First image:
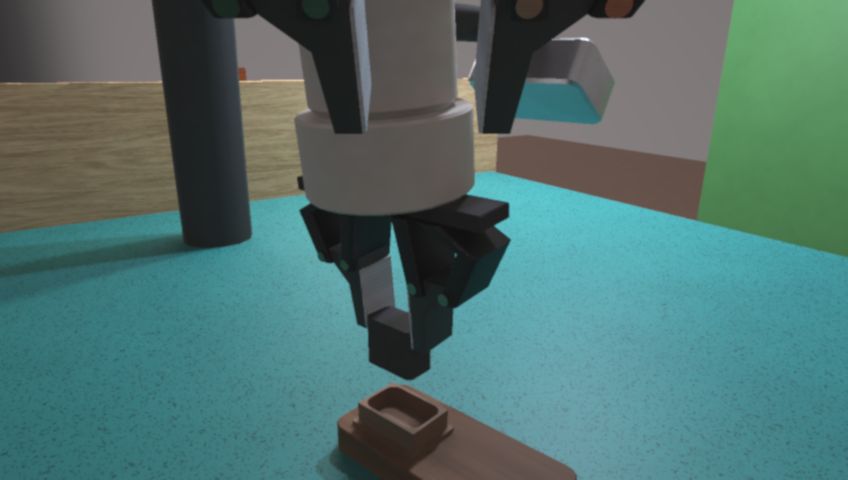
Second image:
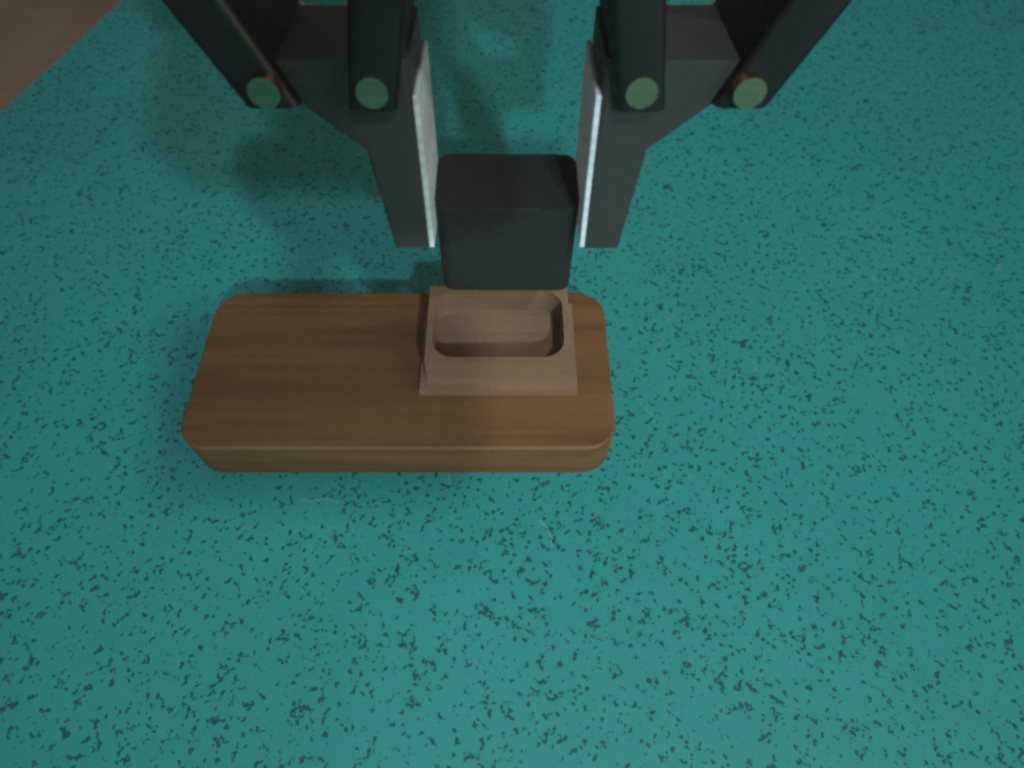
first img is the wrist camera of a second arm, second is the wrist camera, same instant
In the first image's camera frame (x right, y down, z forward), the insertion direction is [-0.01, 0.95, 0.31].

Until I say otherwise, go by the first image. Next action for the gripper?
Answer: It's lined up and straight, so slide it straight in.
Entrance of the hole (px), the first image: [402, 406]
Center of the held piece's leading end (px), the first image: [399, 364]
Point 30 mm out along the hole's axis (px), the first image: [402, 345]
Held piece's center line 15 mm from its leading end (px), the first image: [398, 333]
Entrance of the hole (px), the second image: [498, 322]
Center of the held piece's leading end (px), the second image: [506, 263]
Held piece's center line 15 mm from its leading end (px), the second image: [506, 208]
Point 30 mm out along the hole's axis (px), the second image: [496, 228]
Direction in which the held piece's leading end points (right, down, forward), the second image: [-0.01, 0.54, 0.84]
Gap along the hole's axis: 20.2 mm
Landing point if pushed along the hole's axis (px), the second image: [506, 322]
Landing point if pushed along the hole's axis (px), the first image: [399, 404]
